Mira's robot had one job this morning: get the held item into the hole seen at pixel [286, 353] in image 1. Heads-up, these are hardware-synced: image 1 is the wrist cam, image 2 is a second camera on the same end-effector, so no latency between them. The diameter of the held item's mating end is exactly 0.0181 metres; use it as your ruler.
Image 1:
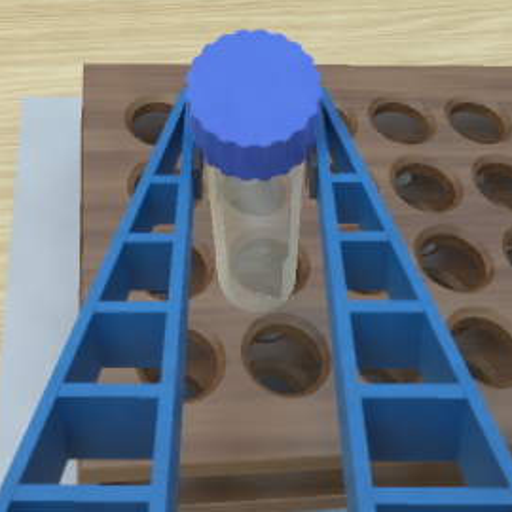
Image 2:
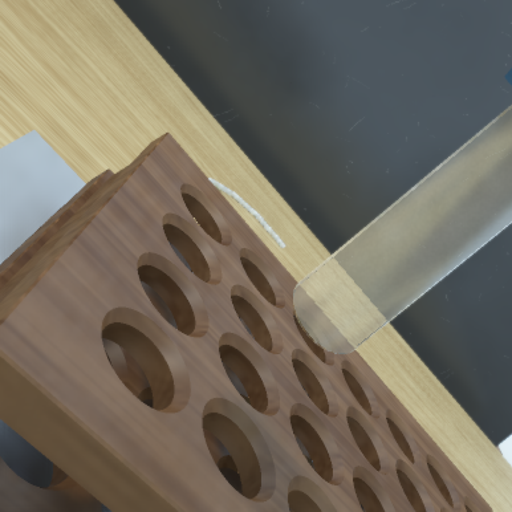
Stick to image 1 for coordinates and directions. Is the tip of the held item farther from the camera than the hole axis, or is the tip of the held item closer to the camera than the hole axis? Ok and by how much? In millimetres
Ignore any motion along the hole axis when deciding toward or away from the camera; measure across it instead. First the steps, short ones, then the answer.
Image 1: leading end at (256, 274), hole at (286, 353)
Image 2: leading end at (323, 318), hole at (240, 447)
Let g be the gap along the axis, d the offset away from image 1's camera, and s the offset to the right in image 1
s ≈ -11.3 mm
In image 1 it looks 14.1 mm out along the axis: 0.54 g + 0.84 d + 0.04 s = 14.1
In image 2 it looks 23.8 mm out along the axis: 0.92 g + 0.4 d + 0.05 s = 23.8
Solving: g = 26.3 mm, d = 0.4 mm
Final answer: Farther, 0.4 mm
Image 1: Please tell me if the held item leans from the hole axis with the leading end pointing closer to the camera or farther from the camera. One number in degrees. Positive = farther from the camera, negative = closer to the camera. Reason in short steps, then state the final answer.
Leading end at (256, 274)
50 mm back along its center line: (254, 177)
If it were straight, that would be at (290, 124)
The difference has a component of 52.9 px closer to the camera
At about 3.74 px/mm, that's 52.9 / 3.74 = 14.1 mm
Its tail end leans asin(14.1 / 50) = 16° that way, so its leading end points farther from the camera
Final answer: +16
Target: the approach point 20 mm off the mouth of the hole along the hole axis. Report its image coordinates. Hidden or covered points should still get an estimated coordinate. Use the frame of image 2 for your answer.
(327, 383)
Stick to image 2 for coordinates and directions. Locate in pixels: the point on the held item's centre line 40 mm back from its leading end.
(469, 198)
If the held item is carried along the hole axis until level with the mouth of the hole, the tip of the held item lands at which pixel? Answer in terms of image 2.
(209, 400)
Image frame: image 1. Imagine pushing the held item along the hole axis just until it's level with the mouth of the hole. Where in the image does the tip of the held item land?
(242, 338)
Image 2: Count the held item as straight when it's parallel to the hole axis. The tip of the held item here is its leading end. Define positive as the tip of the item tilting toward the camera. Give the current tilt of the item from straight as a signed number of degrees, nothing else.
-17
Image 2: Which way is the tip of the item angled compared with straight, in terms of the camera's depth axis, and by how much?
Away from the camera, 17°
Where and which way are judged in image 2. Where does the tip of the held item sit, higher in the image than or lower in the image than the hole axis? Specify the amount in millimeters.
Higher, 11.3 mm
